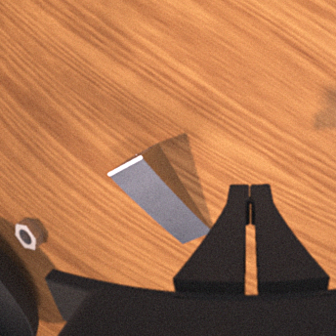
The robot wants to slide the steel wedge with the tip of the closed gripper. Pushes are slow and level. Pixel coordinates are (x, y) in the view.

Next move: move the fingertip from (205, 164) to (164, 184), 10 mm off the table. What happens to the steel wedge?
It slides along with almost no turn.
